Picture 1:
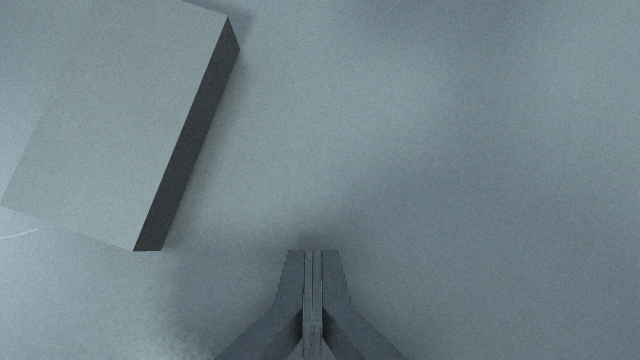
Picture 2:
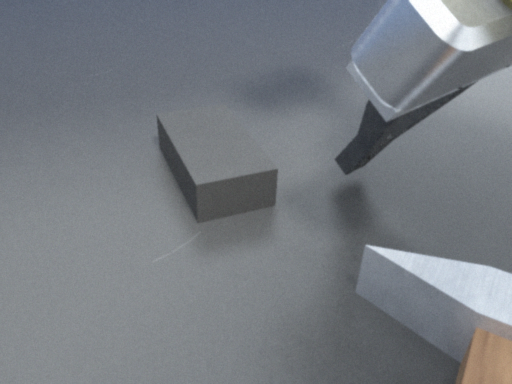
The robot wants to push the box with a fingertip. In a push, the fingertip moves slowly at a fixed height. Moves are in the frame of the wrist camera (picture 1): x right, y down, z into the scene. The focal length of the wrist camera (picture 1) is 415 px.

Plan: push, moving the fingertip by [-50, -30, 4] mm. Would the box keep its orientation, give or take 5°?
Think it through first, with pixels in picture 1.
The push goes from [313, 265] to [144, 160].
In picture 1, it goes mostly left.
The center of mass is at [134, 117]. Projected to the push's height, it's at [137, 120].
The push's line passes below the center of mass.
Pushing left, below the center of mass, turns it clockwise.
Answer: No.

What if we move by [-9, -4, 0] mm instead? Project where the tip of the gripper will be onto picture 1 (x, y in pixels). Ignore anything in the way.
[282, 252]

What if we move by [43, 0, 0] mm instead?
[462, 265]
